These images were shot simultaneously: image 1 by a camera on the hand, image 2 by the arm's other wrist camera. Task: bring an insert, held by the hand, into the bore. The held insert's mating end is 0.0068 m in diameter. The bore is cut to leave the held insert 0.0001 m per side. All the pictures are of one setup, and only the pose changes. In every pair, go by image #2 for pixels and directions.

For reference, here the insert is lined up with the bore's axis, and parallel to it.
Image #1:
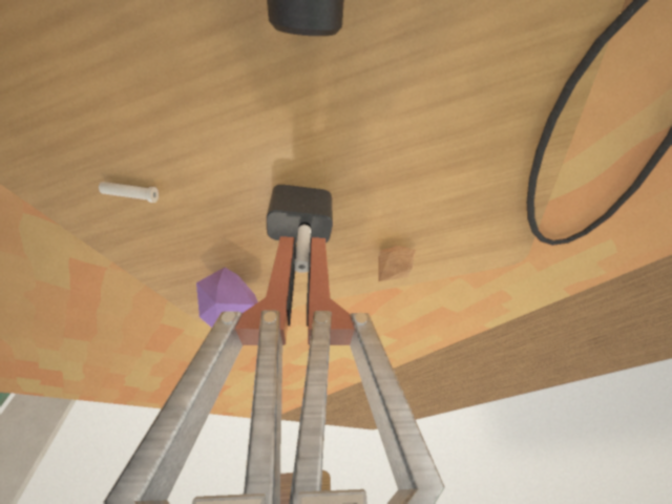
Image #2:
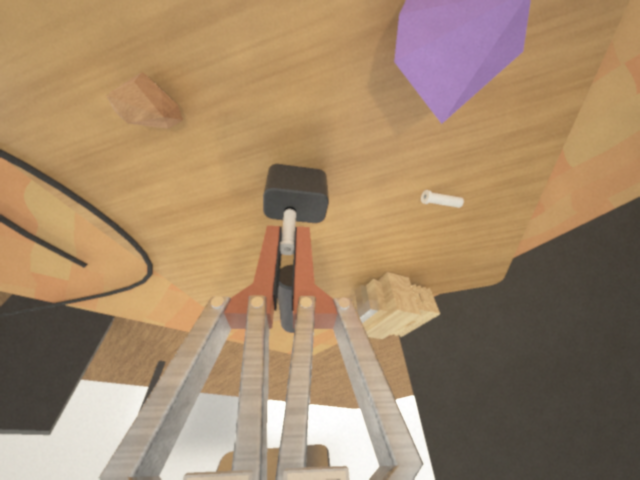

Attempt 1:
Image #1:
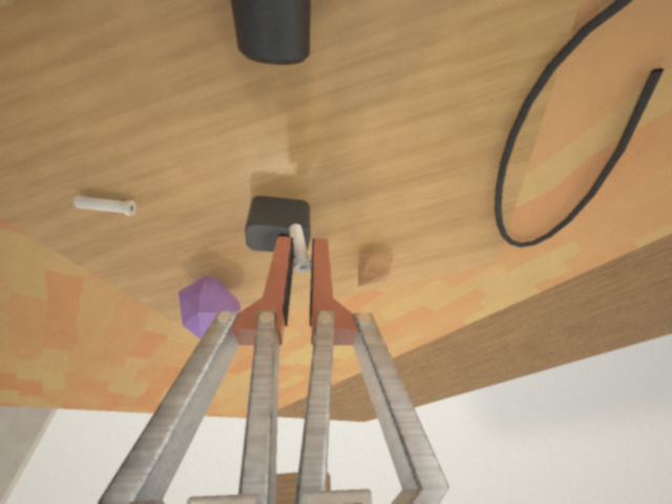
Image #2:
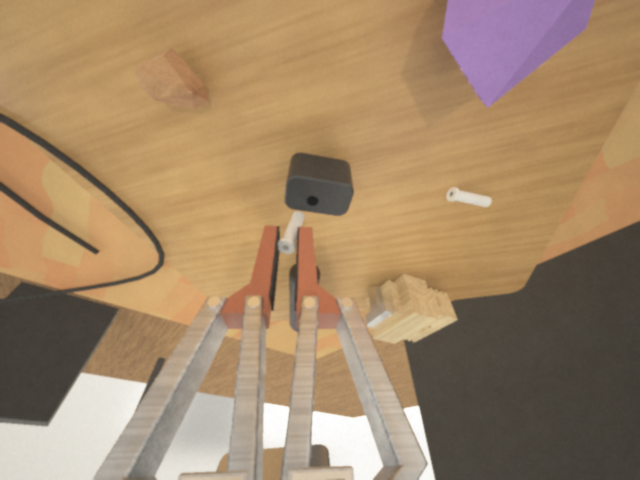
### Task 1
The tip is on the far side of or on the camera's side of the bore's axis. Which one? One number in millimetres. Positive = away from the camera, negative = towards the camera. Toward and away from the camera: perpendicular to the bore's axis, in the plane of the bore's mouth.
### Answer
9.9

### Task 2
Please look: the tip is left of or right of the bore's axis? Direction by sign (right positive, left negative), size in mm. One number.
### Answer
-7.2

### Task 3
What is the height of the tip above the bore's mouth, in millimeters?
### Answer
2.5 mm
